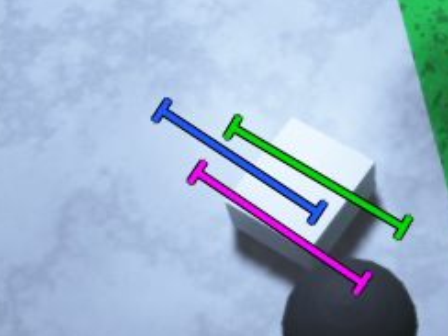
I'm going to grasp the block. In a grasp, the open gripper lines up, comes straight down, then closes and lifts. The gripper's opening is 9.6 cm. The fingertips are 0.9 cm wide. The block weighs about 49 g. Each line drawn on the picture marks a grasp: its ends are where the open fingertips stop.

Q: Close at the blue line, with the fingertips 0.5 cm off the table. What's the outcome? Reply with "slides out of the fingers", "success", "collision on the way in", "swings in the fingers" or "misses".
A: collision on the way in
